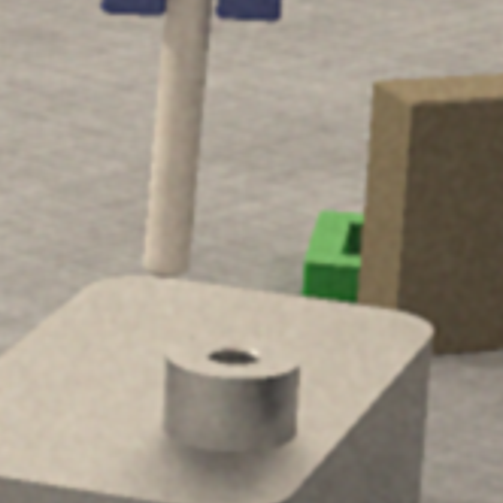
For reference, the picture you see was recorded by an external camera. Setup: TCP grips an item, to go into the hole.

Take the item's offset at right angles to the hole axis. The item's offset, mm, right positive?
-10 mm
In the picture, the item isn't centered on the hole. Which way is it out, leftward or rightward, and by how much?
Leftward, 10 mm
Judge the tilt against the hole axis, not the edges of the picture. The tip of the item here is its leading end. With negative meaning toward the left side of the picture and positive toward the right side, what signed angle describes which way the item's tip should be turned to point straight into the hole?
+2°
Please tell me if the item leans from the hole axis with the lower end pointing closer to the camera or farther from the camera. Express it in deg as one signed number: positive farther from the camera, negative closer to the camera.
-3
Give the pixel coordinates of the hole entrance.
(233, 355)
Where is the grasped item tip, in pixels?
(165, 275)
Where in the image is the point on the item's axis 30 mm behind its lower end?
(184, 59)
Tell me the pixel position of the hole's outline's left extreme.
(207, 354)
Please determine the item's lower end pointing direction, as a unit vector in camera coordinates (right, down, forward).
[-0.07, 0.95, 0.32]
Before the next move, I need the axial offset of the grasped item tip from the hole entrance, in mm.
11 mm
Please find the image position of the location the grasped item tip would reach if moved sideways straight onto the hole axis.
(237, 278)
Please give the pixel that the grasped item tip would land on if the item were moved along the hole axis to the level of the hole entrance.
(162, 352)
